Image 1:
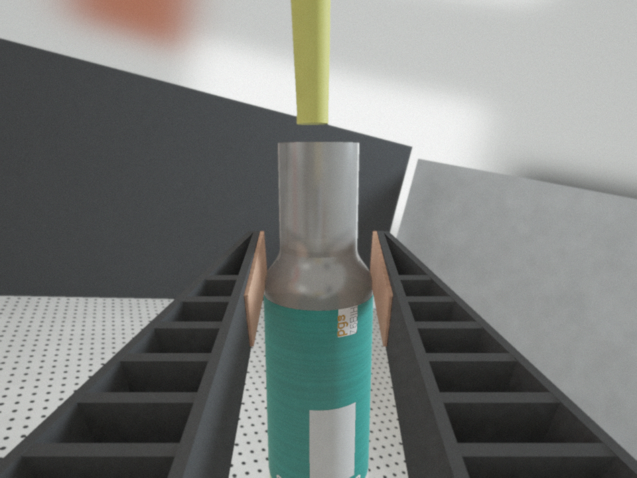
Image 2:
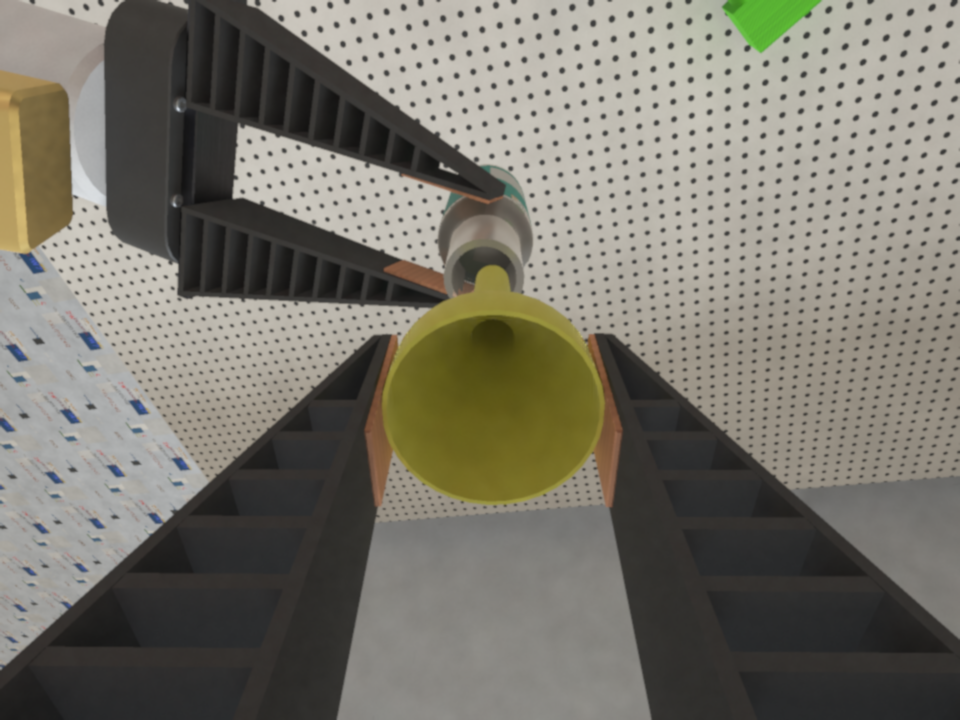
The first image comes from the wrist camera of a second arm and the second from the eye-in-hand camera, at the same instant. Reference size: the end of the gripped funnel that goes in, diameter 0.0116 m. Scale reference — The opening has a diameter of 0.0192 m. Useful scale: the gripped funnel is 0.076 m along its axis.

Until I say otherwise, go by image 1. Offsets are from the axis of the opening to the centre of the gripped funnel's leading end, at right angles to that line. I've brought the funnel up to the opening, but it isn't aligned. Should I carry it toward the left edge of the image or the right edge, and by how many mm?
The right edge, 1.6 mm
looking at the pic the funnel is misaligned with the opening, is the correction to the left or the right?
to the right
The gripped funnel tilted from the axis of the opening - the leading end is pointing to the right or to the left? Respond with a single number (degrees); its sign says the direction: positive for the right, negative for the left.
+1
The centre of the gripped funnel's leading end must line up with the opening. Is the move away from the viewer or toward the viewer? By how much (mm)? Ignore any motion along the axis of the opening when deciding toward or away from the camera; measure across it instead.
2.1 mm toward
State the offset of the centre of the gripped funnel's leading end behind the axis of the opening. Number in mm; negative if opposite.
+2.1
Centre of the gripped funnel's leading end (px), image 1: (312, 123)
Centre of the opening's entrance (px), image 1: (318, 143)
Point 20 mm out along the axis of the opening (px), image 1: (318, 70)
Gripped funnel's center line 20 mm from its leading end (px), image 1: (311, 50)
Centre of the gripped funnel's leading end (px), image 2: (492, 281)
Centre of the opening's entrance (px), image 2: (483, 278)
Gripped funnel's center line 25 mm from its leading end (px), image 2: (492, 311)
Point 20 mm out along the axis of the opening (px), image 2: (483, 302)
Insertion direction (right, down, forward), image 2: [0.02, -0.43, 0.90]
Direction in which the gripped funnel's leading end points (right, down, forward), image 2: [0.02, -0.42, 0.91]
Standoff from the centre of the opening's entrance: 5.7 mm
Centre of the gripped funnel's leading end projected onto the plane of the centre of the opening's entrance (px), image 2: (492, 275)
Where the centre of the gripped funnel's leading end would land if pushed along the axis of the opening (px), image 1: (312, 143)
